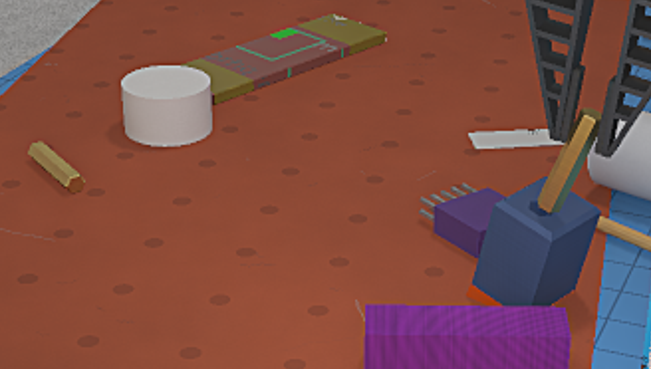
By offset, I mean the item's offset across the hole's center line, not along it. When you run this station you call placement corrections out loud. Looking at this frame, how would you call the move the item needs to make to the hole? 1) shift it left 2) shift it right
1
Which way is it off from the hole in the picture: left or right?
Right
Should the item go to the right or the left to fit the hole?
It should go to the left.
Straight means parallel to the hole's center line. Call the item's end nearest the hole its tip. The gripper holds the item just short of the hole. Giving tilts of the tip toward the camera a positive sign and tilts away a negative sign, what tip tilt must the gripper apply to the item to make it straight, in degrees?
-4°
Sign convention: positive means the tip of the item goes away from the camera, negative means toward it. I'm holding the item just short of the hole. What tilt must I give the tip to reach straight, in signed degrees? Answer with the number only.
4
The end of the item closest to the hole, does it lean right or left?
It leans left.
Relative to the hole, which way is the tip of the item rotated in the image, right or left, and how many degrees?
Left, 8 degrees
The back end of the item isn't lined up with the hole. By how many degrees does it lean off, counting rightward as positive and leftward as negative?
+8°
